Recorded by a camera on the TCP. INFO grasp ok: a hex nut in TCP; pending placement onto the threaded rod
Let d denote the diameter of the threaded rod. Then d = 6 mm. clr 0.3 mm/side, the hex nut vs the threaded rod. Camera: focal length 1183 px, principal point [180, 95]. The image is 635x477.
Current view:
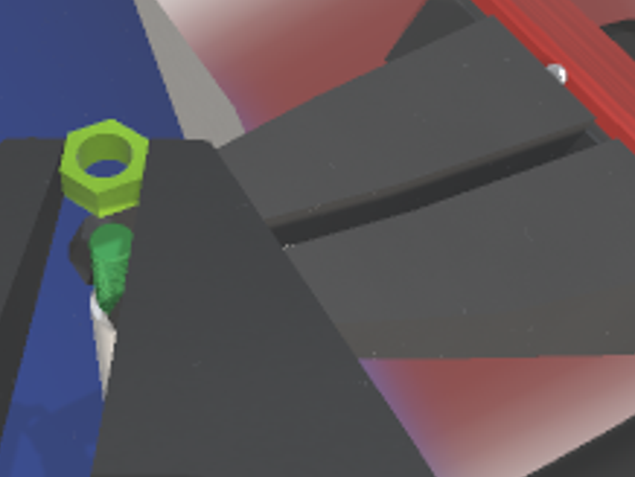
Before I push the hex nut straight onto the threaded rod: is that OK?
Yes. It's lined up and straight, so guide it straight on.
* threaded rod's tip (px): [111, 240]
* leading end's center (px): [107, 181]
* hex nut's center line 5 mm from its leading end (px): [104, 155]
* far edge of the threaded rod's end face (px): [109, 222]
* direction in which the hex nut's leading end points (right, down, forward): [0.02, 0.65, 0.76]
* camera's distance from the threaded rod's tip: 15.2 cm
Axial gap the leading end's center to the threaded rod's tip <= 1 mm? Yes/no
no
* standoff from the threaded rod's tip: 12.5 mm
